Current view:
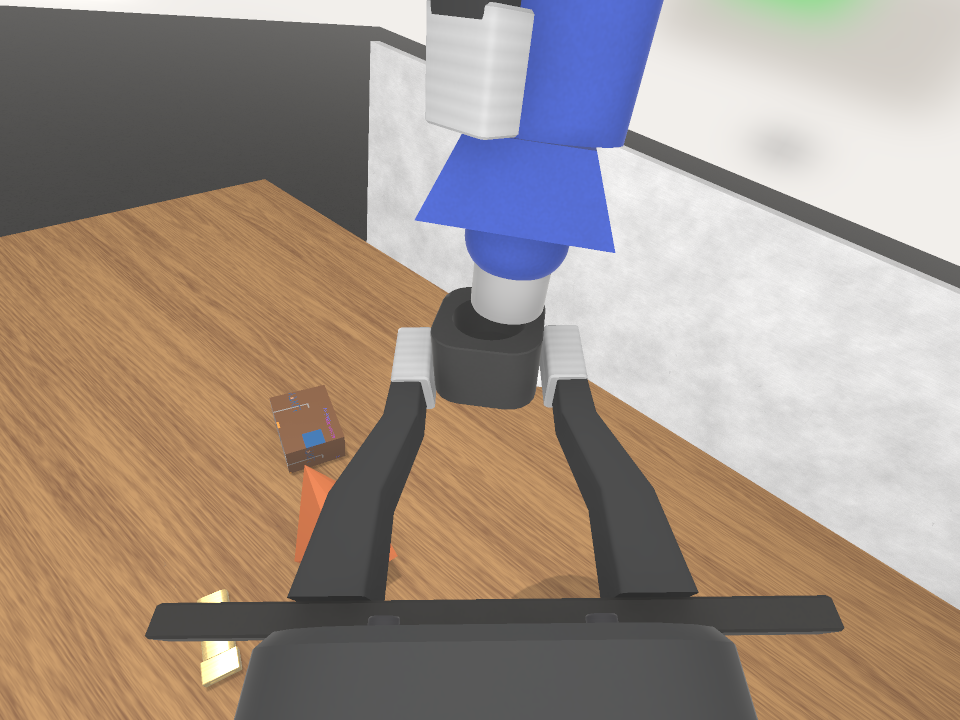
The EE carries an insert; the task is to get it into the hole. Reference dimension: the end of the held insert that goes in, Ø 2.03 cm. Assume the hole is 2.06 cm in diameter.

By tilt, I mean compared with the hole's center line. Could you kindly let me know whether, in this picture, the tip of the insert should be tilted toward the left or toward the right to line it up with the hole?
The tip should be tilted toward the right.
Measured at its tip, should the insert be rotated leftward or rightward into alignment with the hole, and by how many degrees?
Rightward, 5°
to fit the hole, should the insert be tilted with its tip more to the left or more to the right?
right
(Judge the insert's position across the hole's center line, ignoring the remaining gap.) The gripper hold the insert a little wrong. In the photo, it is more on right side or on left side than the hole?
Right side
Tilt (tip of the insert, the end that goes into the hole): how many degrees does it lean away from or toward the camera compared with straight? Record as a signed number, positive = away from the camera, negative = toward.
-3°
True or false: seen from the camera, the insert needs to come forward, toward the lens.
True
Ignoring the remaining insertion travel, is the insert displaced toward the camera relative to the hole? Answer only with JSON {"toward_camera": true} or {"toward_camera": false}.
{"toward_camera": false}
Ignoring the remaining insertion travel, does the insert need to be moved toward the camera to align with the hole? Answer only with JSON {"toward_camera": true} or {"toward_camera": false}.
{"toward_camera": true}
